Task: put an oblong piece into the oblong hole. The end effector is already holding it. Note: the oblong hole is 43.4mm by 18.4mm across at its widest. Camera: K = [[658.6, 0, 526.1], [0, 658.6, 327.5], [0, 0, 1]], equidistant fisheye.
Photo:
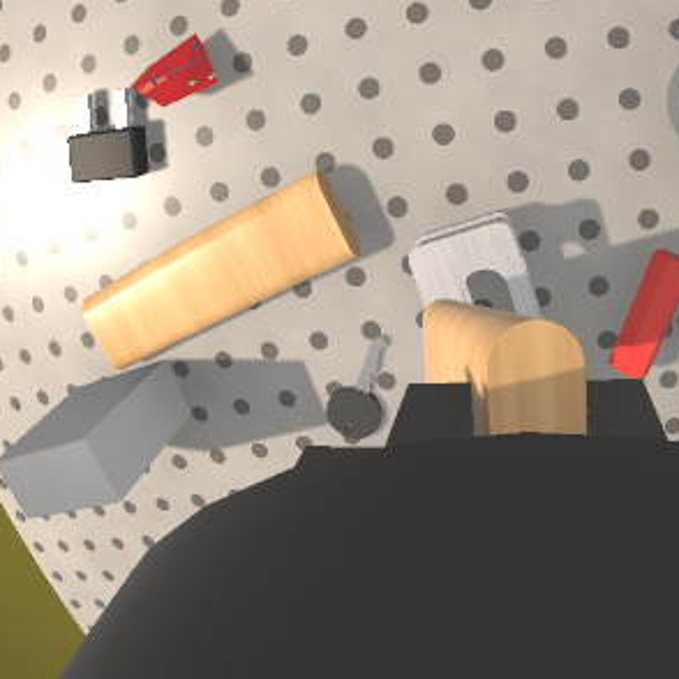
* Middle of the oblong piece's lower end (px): (446, 353)
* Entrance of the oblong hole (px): (495, 319)
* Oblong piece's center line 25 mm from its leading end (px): (454, 360)
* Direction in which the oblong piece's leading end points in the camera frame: [-0.23, -0.07, 0.97]

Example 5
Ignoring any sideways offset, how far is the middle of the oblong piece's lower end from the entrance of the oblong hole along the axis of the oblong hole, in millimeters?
Can't tell exactly at this size: about 0 to 26 mm. A closer look would help.
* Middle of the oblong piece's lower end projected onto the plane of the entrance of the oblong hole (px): (449, 336)

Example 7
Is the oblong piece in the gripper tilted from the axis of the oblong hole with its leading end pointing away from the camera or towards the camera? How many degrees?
19 degrees away

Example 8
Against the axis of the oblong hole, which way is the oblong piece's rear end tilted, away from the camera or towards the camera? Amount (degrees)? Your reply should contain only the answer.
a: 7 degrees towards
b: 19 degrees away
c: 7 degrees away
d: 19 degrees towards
d

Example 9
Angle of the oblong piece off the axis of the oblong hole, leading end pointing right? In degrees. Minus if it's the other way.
-9

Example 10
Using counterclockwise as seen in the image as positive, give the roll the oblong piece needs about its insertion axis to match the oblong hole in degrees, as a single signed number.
16

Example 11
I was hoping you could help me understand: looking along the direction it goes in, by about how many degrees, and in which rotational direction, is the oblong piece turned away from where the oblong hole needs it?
16° clockwise

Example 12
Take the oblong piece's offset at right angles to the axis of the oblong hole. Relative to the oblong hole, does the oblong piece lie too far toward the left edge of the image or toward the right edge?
It lies too far toward the left edge.

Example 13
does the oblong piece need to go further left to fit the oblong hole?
no

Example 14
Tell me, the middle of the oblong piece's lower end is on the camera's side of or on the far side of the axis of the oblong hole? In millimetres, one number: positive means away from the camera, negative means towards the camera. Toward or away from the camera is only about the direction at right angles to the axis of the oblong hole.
10.1

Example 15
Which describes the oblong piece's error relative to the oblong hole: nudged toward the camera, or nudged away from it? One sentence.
It's nudged away from the camera.
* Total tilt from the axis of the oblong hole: 21 degrees
